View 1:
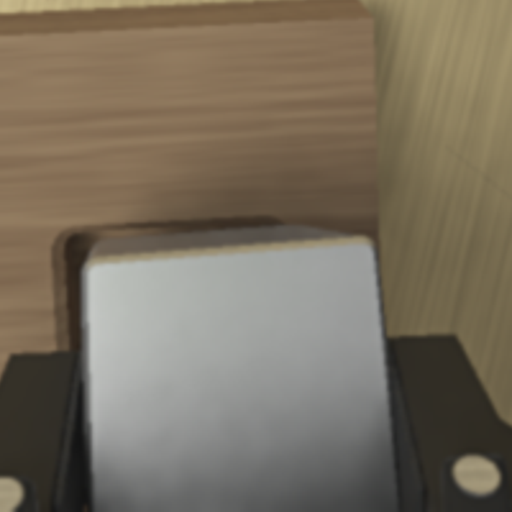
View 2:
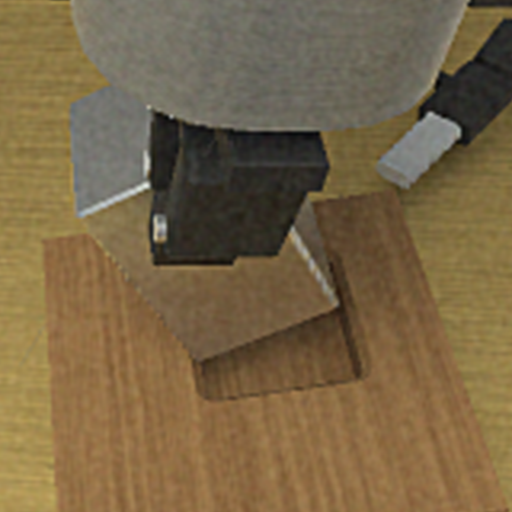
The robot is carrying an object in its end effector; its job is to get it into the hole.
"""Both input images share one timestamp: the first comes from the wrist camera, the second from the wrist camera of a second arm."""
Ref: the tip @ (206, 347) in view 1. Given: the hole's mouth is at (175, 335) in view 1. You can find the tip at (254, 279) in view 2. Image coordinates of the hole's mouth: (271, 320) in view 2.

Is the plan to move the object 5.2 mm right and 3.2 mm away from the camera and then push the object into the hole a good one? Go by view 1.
Not yet. That move goes the wrong way. Swing the object's back end 3° left and 22° away from the camera, pivoting on its tip. Shift the object 5.2 mm left and 3.2 mm away from the camera. Then guide it straight in.

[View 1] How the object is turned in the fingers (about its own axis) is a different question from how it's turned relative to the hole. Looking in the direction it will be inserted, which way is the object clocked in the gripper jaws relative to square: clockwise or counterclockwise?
Counterclockwise

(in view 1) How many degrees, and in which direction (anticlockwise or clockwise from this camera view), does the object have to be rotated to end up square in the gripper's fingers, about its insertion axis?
2°, clockwise
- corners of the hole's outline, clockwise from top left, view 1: (61, 238), (278, 225), (285, 429), (72, 444)
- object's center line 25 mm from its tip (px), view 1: (219, 371)
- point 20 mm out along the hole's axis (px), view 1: (174, 402)
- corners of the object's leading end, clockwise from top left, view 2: (181, 254), (307, 201), (337, 307), (197, 361)
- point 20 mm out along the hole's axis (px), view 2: (271, 268)
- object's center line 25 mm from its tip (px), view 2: (210, 214)
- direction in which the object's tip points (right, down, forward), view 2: [0.44, 0.58, 0.68]
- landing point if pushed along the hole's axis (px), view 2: (255, 304)
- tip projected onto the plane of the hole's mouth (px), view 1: (204, 316)

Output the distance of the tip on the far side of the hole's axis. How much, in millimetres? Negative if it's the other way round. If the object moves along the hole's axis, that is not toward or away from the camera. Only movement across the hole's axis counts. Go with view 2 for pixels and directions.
+4.7

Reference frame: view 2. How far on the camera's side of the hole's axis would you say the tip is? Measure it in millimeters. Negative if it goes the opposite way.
-4.7
